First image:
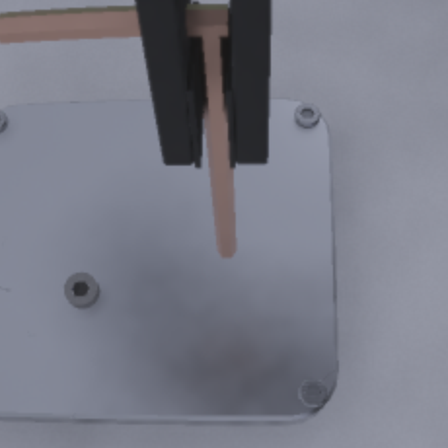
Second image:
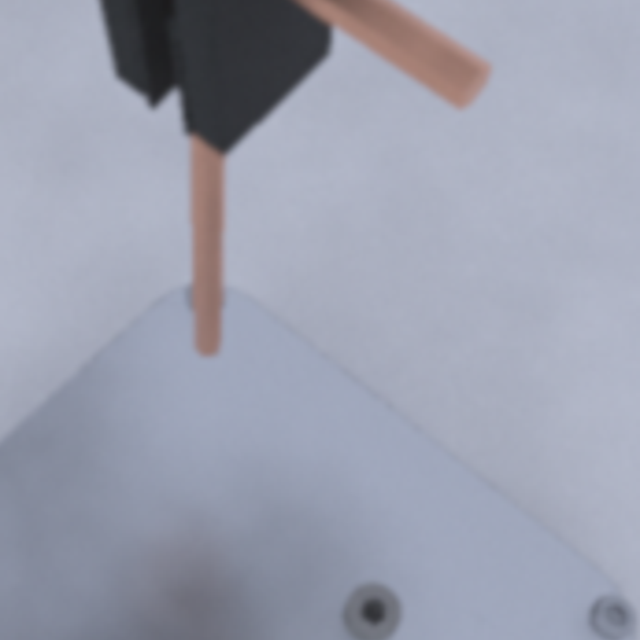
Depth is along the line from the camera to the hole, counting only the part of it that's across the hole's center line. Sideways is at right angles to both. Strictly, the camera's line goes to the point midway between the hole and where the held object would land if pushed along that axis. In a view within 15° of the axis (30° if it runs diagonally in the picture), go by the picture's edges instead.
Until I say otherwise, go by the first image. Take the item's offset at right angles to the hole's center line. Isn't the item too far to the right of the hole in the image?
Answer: Yes

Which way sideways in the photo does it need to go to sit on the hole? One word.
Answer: left

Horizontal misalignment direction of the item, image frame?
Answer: right

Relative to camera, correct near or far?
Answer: Far

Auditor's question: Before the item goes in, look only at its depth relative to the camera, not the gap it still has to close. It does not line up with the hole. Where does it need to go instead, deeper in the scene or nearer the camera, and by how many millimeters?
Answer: Deeper in the scene, 15.0 mm

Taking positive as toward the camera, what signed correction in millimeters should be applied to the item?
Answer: -15.0 mm

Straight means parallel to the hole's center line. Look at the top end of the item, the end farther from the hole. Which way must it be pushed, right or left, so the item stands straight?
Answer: Left

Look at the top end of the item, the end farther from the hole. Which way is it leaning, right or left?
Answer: Right

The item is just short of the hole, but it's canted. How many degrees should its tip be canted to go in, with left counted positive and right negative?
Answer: -2°

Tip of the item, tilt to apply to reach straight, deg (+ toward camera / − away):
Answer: -3°
